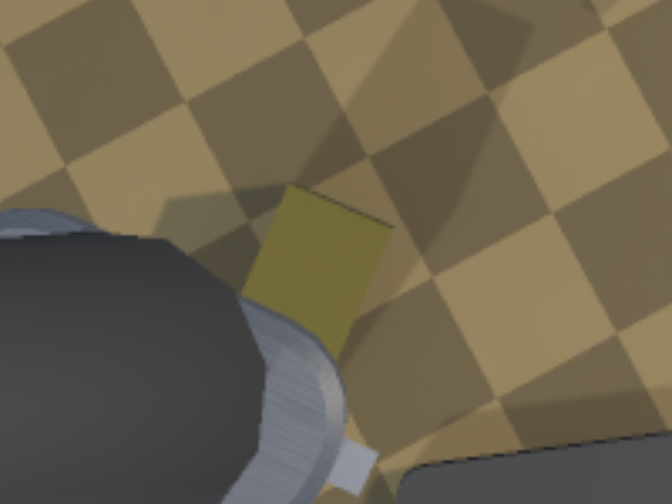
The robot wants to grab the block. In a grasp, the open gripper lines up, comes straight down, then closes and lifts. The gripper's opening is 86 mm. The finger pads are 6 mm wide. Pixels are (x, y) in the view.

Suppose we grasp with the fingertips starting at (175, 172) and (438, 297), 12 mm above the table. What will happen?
It's held firmly, and lifts cleanly.
